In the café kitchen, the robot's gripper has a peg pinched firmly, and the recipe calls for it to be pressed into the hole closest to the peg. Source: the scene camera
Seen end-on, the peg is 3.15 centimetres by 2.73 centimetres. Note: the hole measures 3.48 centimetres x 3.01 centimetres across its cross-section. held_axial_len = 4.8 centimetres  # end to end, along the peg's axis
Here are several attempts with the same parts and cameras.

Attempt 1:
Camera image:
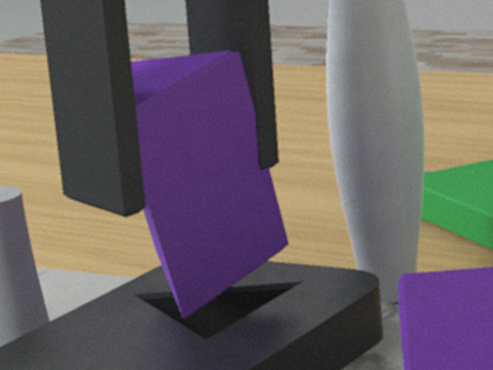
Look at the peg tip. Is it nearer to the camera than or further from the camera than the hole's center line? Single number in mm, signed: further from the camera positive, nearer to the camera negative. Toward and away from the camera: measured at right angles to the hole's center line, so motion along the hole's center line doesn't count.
+3.0

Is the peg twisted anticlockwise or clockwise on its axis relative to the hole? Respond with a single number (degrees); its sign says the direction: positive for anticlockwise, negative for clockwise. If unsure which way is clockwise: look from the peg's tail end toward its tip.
-15

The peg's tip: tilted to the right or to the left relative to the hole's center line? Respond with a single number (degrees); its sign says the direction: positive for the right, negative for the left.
+9
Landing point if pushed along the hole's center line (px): (213, 299)
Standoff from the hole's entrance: 5.7 mm

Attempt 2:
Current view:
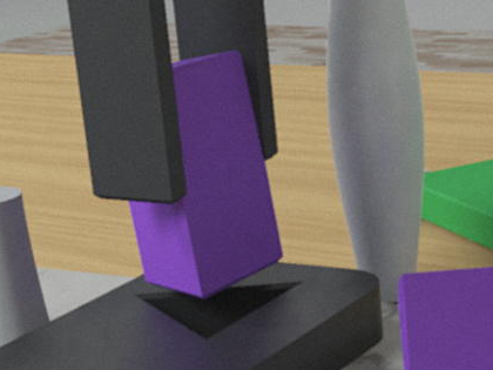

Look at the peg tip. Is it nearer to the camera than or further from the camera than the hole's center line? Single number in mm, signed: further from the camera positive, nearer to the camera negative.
+5.7

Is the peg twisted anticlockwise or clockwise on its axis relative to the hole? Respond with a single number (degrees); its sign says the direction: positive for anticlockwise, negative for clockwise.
0

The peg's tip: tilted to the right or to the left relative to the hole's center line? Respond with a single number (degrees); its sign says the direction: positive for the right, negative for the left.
+5
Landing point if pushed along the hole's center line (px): (212, 295)
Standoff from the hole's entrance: 3.2 mm
